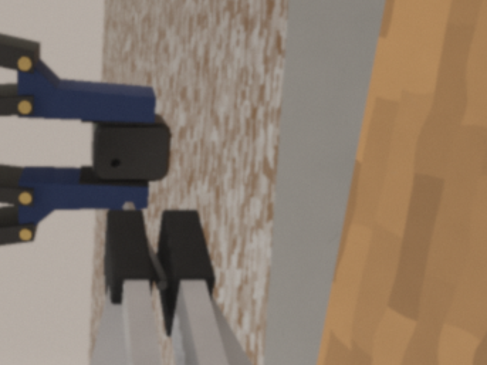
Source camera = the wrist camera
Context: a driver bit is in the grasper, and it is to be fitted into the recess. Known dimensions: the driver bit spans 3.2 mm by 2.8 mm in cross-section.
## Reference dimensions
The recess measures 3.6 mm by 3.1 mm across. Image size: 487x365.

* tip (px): [128, 206]
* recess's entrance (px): [115, 163]
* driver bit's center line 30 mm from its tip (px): [157, 274]
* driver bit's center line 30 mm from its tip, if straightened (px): [141, 257]
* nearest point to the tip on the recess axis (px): [137, 243]
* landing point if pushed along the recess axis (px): [108, 135]
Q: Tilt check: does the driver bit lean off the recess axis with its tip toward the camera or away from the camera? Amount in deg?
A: toward, 11 degrees
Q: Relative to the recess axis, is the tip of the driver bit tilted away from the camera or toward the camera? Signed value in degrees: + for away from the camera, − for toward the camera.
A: -11
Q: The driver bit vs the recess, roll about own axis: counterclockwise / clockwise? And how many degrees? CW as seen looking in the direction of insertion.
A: Unclear from this view: probably between 11 degrees clockwise and 29 degrees counterclockwise. I'd look again from closer, or from another side.
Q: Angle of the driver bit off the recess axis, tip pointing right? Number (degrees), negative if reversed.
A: -5
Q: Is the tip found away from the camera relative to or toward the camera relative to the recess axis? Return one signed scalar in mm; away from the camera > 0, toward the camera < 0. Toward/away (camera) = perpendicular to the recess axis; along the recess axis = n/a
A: -11
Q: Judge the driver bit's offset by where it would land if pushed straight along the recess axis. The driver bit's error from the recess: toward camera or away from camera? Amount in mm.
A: Toward camera, 11 mm.
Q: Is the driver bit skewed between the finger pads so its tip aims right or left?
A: left
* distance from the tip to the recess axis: 11 mm
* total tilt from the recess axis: 12 degrees
